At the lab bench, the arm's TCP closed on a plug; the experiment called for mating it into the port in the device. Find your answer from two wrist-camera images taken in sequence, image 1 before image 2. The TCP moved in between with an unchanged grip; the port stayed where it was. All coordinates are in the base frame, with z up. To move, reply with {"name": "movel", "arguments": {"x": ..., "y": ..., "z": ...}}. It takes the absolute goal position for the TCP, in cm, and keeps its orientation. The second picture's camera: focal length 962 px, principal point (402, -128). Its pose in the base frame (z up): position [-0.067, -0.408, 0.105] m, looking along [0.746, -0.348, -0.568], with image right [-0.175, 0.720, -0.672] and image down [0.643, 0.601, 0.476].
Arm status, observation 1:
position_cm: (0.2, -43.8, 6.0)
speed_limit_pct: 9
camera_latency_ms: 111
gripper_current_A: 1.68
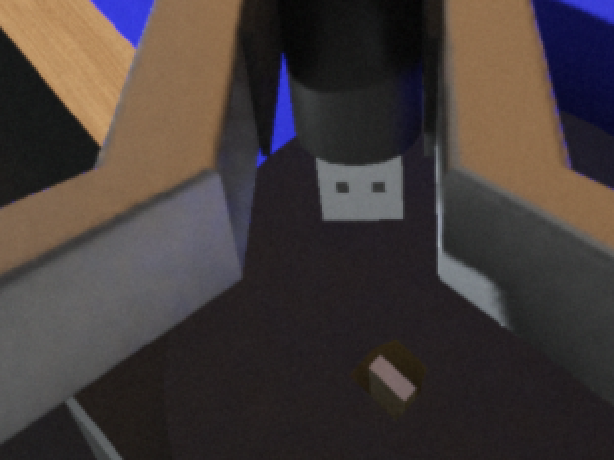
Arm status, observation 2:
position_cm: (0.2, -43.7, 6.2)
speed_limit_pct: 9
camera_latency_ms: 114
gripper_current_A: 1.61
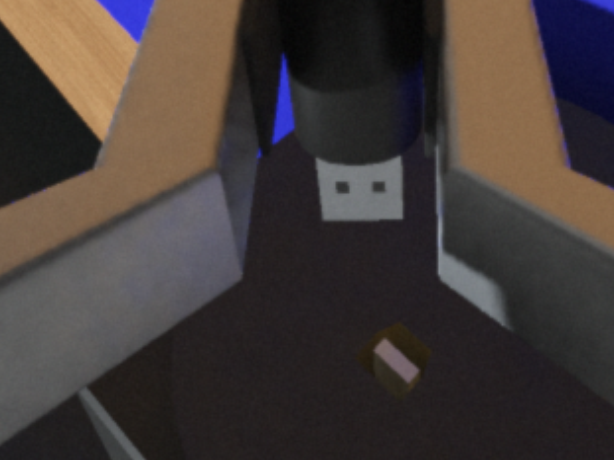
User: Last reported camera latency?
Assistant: 114 ms
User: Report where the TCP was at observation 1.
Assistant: (0.2, -43.8, 6.0)
